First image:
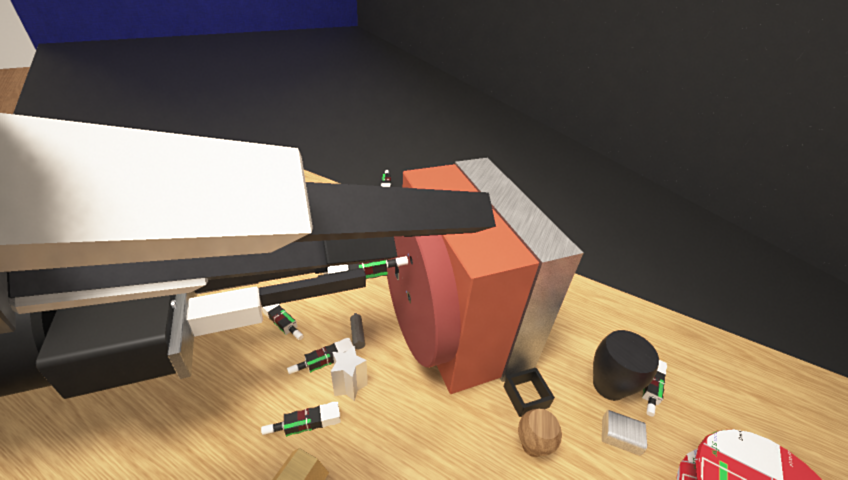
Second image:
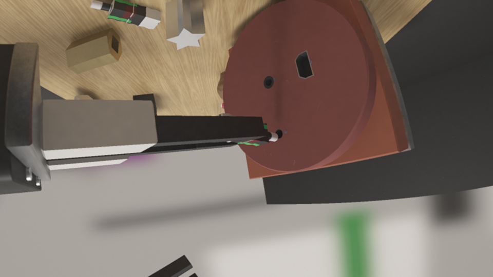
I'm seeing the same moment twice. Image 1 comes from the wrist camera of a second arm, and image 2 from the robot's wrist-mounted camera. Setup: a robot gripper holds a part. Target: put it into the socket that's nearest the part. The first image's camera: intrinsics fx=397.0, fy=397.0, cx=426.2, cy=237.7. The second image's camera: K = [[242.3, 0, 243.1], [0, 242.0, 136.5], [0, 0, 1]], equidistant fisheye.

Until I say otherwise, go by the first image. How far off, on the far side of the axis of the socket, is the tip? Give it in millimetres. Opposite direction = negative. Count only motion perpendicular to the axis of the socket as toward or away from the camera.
-2.5

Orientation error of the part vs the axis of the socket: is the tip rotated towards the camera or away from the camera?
Towards

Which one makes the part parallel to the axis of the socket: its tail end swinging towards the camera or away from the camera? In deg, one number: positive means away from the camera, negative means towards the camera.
-8
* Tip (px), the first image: (407, 260)
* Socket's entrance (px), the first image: (411, 260)
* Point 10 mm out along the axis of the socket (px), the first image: (398, 262)
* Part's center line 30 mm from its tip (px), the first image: (366, 268)
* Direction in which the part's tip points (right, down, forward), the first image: [0.97, -0.18, 0.17]
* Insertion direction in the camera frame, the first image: [0.93, -0.18, 0.32]
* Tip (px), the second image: (274, 137)
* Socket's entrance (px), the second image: (278, 133)
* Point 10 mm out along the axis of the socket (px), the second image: (270, 133)
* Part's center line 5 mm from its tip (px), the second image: (270, 136)
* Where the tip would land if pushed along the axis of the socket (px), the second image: (278, 137)
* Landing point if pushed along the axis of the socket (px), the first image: (411, 259)
